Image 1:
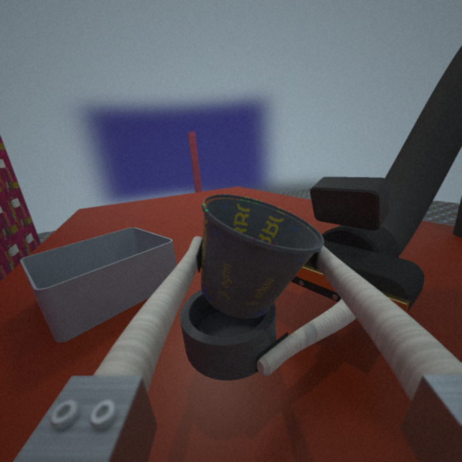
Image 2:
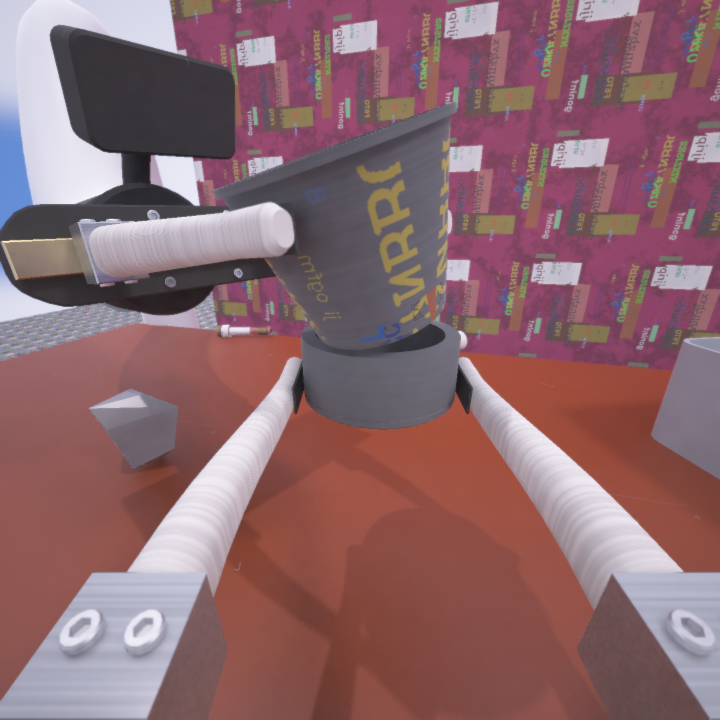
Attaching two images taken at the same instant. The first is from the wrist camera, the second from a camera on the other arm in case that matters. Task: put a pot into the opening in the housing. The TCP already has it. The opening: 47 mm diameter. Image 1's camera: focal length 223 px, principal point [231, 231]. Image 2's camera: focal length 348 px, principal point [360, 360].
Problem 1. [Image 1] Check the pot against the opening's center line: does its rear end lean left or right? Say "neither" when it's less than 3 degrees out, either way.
right
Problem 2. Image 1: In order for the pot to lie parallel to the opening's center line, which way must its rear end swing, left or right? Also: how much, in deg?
left, 20 degrees
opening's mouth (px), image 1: [227, 307]
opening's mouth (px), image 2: [380, 331]
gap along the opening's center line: 9 mm
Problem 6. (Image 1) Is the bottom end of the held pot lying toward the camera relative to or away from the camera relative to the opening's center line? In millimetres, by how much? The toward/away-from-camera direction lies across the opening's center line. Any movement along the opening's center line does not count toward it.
away, 4 mm
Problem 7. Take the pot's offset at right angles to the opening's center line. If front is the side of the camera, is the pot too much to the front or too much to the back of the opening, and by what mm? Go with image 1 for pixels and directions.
Too much to the back, 4 mm.
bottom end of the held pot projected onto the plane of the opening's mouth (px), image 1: [237, 302]
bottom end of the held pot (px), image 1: [236, 290]
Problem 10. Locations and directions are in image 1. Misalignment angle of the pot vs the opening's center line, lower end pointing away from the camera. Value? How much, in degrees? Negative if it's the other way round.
7
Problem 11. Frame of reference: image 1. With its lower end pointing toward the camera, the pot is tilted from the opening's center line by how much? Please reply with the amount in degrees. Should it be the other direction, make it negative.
-7
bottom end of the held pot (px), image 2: [379, 311]
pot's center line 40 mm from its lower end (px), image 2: [341, 186]
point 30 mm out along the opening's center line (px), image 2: [381, 245]
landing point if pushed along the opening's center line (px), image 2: [379, 337]
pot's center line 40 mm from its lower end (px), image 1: [257, 233]
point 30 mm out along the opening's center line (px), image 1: [223, 262]
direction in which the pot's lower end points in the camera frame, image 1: [-0.28, 0.88, 0.39]
